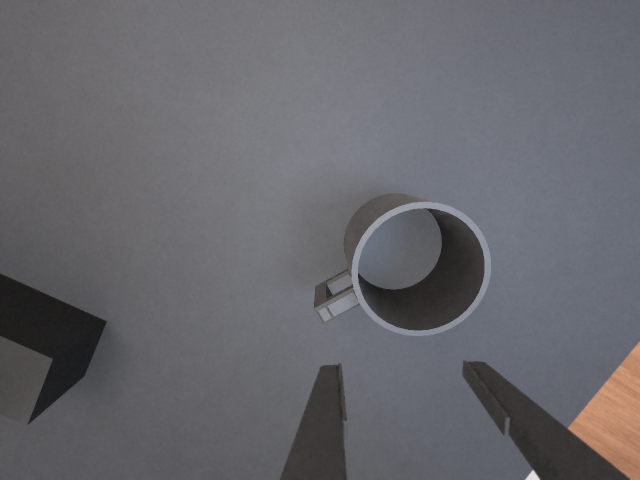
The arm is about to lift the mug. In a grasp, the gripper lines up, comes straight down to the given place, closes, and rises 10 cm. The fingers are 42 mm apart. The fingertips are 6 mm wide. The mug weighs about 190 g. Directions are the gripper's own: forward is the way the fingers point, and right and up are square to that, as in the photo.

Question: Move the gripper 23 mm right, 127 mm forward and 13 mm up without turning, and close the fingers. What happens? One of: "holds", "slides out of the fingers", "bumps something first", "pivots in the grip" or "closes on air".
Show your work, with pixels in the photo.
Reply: Open fingertips: [365, 252] and [426, 250]
Their height above the table: 32 mm
Way in: a finger hits the mug at [358, 268].
Answer: bumps something first

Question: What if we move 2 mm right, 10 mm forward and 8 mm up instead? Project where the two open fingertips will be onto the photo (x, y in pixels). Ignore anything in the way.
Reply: [346, 335] and [459, 332]

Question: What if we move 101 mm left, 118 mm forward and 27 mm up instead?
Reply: [178, 239] and [242, 237]
